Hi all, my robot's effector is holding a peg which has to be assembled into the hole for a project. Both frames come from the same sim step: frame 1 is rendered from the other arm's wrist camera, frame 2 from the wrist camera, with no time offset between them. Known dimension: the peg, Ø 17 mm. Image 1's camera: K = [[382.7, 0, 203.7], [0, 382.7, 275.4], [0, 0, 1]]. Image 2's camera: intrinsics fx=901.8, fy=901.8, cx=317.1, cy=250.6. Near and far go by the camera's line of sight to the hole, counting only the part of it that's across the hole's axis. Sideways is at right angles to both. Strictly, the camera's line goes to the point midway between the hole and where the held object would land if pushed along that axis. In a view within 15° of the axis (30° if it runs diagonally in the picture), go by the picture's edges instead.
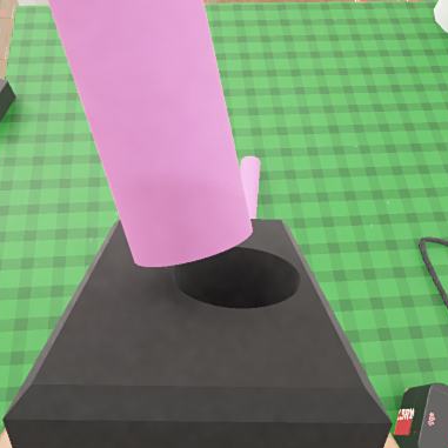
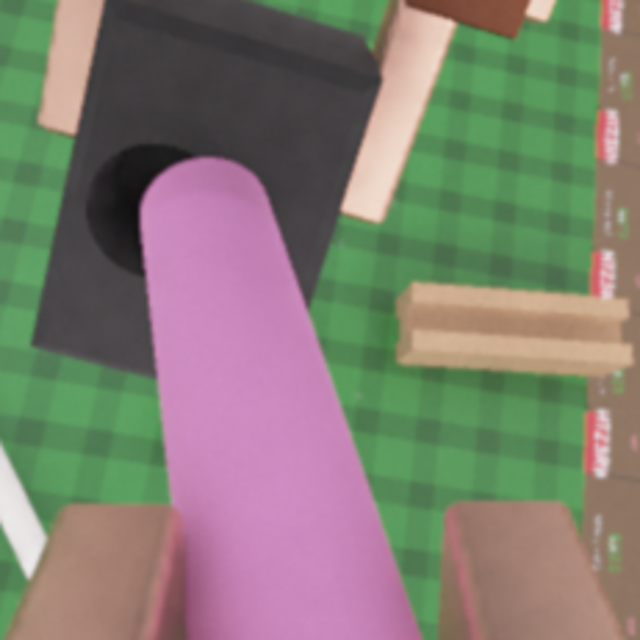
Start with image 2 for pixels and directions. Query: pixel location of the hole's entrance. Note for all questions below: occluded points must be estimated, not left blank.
(157, 213)

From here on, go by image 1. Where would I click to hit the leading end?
(192, 243)

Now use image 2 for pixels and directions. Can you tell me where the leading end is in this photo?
(205, 215)

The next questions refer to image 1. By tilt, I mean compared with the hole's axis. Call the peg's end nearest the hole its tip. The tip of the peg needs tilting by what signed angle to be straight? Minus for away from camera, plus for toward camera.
-8°

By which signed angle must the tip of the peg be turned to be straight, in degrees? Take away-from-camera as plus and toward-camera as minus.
+8°

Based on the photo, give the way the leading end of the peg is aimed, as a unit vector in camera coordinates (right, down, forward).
[0.25, 0.91, 0.33]

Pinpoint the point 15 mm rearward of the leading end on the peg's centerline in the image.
(162, 132)

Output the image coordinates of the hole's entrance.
(235, 273)

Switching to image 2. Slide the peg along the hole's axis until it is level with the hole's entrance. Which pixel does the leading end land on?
(210, 200)

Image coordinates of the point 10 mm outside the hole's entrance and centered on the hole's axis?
(145, 236)

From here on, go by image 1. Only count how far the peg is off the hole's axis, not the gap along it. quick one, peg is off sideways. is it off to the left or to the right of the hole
to the left

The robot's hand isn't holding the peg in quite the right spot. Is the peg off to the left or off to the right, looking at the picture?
It's off to the left.

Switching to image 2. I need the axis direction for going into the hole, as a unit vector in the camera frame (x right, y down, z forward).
[-0.01, -0.34, 0.94]

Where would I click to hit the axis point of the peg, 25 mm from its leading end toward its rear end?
(231, 328)

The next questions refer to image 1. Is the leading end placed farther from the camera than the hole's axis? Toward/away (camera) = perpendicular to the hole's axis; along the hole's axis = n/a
No

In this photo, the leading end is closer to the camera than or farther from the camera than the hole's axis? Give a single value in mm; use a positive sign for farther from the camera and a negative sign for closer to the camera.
-4.3

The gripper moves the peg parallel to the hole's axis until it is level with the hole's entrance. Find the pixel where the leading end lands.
(192, 285)

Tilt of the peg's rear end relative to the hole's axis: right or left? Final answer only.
Left

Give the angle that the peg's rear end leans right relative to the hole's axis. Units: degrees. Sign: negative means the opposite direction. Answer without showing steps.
-16

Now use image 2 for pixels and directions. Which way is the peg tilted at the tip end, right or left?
Left

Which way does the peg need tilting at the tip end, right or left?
Right
